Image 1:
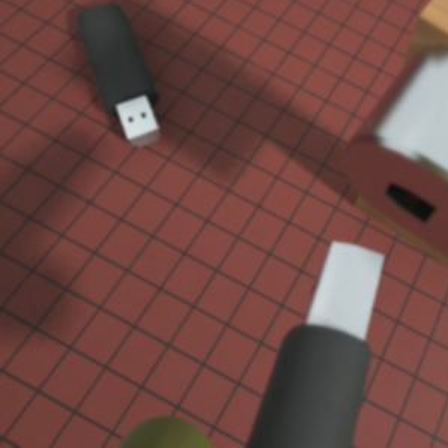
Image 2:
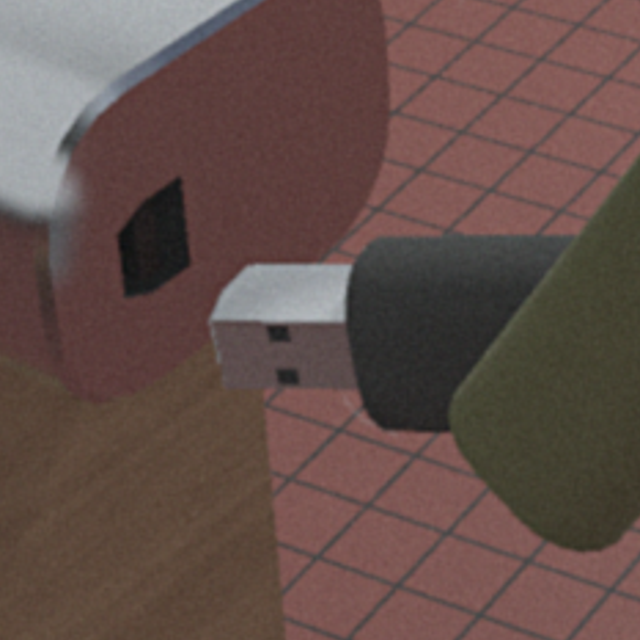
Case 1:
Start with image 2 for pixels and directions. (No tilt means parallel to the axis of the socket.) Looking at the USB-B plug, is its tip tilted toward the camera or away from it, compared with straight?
toward

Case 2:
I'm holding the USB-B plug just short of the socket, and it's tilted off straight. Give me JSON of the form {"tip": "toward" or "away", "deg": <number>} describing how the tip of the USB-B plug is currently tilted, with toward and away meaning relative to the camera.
{"tip": "toward", "deg": 5}

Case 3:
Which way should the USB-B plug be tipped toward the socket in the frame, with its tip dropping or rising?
rising

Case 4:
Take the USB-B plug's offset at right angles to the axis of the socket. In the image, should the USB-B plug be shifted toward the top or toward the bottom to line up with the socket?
Toward the top

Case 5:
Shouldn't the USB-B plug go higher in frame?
Yes

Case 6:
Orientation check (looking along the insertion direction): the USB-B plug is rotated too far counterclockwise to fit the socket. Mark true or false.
False

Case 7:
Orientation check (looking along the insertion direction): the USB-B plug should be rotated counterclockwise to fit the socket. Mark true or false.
True
